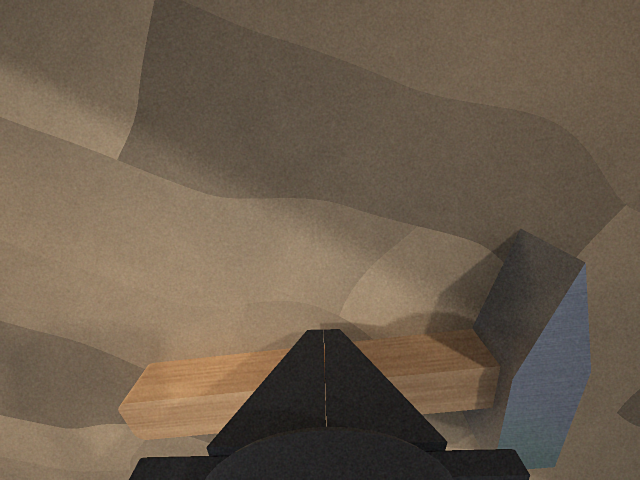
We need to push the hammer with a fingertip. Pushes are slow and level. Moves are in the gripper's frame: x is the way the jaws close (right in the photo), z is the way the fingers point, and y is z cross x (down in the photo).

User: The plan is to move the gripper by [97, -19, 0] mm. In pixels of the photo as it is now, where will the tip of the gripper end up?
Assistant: [573, 289]

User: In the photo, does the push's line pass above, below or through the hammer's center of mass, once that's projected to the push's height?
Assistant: Above it

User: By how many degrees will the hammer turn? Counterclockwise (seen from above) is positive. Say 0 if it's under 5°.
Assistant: -38
